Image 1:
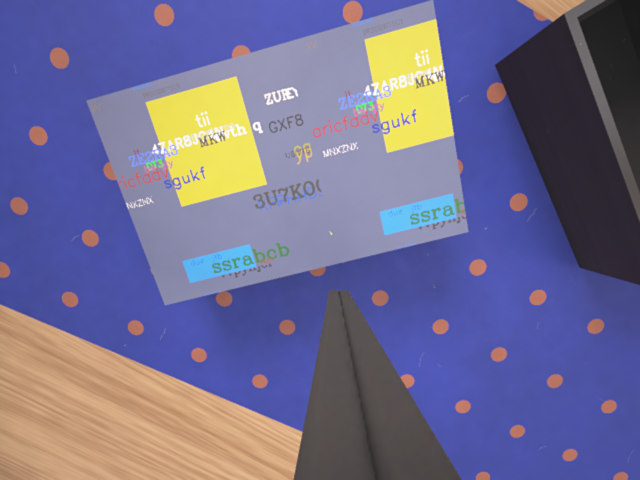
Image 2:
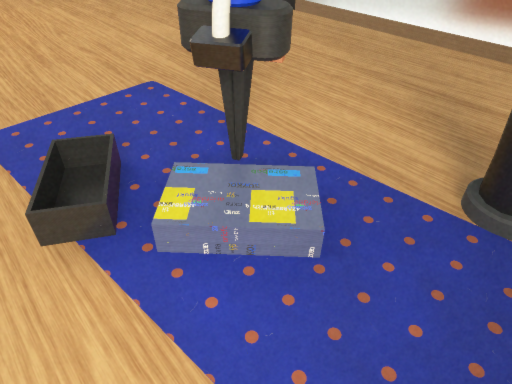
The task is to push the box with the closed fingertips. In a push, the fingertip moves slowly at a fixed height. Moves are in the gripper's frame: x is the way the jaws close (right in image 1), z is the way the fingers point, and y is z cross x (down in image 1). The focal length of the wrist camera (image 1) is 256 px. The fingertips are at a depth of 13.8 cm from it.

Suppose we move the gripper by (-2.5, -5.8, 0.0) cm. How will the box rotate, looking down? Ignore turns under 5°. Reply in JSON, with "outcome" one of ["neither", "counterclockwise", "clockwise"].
{"outcome": "neither"}

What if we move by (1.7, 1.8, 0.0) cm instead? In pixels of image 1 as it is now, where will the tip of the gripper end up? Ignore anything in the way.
(368, 330)

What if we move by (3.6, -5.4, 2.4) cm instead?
(400, 199)
